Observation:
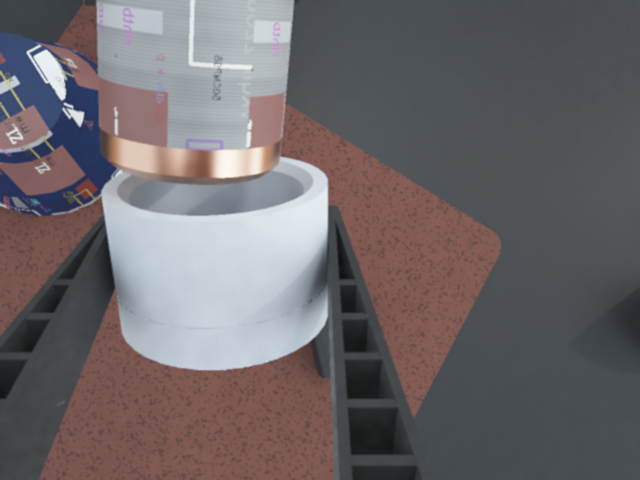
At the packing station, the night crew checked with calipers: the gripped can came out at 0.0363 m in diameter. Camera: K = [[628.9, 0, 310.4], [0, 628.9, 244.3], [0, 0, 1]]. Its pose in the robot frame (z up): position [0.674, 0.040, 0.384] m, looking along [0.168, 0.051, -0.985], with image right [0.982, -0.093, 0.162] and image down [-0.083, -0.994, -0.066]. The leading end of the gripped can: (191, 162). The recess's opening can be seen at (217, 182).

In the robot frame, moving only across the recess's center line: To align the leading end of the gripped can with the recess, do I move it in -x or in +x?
+x
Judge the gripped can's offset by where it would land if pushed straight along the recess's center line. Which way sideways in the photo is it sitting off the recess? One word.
left
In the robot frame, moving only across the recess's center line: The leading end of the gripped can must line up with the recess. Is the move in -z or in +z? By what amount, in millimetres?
-z, 1.1 mm
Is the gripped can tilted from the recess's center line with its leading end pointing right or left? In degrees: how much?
Left, 6.7°
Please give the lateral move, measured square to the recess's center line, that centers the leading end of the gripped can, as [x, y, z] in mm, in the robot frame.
[4.9, 0.6, -1.1]
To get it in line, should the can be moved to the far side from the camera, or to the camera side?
To the far side from the camera, 1.3 mm.
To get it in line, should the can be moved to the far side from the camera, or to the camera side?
To the far side from the camera, 1.3 mm.
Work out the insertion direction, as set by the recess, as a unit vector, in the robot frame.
[0.00, -0.90, -0.45]
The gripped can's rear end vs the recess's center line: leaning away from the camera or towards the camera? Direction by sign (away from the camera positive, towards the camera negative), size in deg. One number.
0.4
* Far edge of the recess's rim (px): (213, 159)
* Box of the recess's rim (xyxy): [127, 158, 303, 212]
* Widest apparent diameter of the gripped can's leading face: 158 px
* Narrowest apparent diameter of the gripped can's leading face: 40 px
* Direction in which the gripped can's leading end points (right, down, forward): [-0.10, 0.93, 0.36]
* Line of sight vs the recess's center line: 72.9°
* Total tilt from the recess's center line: 6.7°
